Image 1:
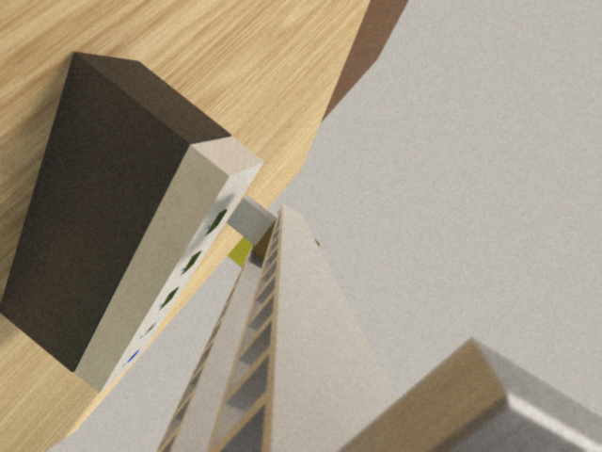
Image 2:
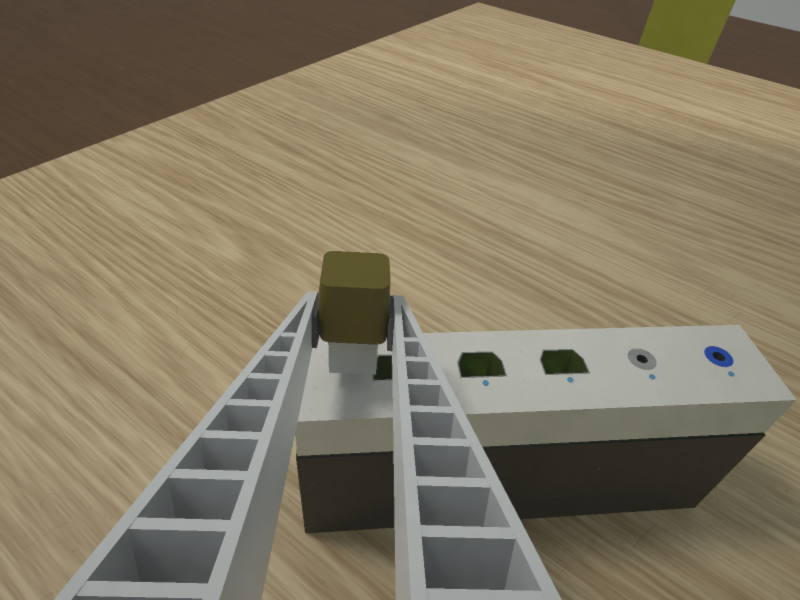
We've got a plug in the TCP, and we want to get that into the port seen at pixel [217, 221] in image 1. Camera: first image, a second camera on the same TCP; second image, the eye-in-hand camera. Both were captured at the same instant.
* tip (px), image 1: [238, 207]
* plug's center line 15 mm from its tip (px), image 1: [265, 229]
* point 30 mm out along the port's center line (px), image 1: [267, 261]
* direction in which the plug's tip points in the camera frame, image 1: [-0.78, -0.63, 0.03]
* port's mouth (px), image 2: [395, 367]
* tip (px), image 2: [353, 361]
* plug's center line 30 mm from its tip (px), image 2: [355, 291]
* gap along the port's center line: 5.5 mm
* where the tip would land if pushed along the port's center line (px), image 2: [353, 372]
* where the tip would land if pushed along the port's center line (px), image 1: [229, 200]
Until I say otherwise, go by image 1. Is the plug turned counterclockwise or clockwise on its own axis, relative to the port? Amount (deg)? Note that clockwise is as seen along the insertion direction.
clockwise, 5 degrees
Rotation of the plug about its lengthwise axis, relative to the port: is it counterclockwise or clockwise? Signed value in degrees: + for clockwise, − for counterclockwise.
5
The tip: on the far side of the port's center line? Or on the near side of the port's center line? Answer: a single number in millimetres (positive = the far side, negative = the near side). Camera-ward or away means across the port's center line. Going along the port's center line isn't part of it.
-8.7
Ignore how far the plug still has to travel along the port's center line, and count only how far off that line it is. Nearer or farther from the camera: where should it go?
farther
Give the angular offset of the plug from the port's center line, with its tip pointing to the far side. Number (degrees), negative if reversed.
0
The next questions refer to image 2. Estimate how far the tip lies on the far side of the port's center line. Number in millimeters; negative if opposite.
-3.3
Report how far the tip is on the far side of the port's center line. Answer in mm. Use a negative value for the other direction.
-3.3
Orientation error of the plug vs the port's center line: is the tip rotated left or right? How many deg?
0 degrees
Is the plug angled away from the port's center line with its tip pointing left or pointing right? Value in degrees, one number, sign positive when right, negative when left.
0
